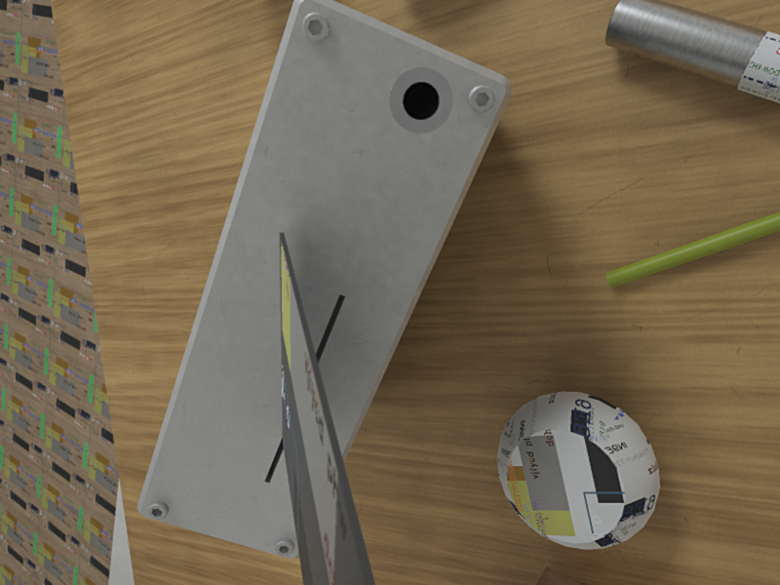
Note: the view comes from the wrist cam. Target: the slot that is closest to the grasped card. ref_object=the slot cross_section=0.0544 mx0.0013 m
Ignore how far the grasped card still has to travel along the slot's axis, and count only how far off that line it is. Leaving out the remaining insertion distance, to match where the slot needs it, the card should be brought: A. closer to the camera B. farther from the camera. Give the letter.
B

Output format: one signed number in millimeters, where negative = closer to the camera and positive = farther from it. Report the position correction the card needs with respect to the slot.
13.2

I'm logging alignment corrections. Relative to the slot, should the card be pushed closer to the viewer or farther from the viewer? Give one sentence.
It should be pushed farther from the viewer.

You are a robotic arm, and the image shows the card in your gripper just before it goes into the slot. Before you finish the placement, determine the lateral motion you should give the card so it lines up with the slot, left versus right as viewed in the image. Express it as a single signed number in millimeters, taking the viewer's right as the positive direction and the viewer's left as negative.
+7.0 mm

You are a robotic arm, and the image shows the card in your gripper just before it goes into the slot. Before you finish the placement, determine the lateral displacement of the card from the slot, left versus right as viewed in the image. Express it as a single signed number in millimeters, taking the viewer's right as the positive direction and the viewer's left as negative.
-7.0 mm

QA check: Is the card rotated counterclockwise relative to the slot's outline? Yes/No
Yes

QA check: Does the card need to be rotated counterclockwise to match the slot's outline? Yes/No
No

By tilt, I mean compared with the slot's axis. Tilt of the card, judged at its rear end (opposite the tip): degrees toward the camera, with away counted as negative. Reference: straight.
-2°

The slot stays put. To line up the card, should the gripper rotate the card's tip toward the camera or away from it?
Rotate the tip 2° away from the camera.

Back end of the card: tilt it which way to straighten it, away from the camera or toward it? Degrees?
Toward the camera, 2°

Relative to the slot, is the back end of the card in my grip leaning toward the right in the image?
Yes
